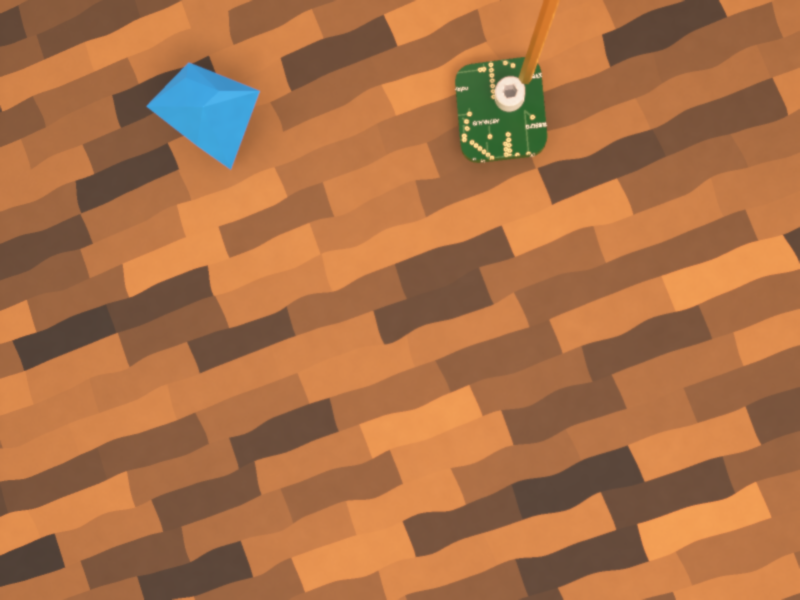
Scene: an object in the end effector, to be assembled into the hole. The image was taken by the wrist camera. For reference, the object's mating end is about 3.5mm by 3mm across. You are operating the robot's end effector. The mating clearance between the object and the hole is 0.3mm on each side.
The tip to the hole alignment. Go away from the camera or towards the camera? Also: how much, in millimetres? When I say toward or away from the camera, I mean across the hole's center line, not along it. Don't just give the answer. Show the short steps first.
Tip at [524, 79], hole at [510, 90]
Gap along the axis ≈ 7.9 mm
Pushed straight in, it lands at [523, 89]
Its miss has a component of 2.1 px away from the camera
Scale that way ≈ 3.58 px/mm
Offset = 2.1 / 3.58 = 0.6 mm
Answer: 0.6 mm towards
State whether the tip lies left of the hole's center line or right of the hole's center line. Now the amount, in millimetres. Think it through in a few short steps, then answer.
Tip at [524, 79], hole at [510, 90]
Gap along the axis ≈ 7.9 mm
Pushed straight in, it lands at [523, 89]
Its miss has a component of 13.0 px right
Scale that way ≈ 3.65 px/mm
Offset = 13.0 / 3.65 = 3.6 mm
Answer: 3.6 mm right
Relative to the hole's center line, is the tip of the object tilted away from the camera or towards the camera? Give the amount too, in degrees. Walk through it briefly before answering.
If it were straight, the object would be seen about 21° from end-on
It's seen about 31° from end-on
Its tail end leans 31 - 21 = 10° away from the camera, so its tip points towards the camera
Answer: 10° towards
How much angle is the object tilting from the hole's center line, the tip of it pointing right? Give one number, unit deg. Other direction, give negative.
-6
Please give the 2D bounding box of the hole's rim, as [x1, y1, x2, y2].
[502, 83, 517, 97]
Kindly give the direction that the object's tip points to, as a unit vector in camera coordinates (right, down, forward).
[0.00, 0.20, 0.98]
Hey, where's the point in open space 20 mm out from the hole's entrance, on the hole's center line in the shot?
[512, 62]
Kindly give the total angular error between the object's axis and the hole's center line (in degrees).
12
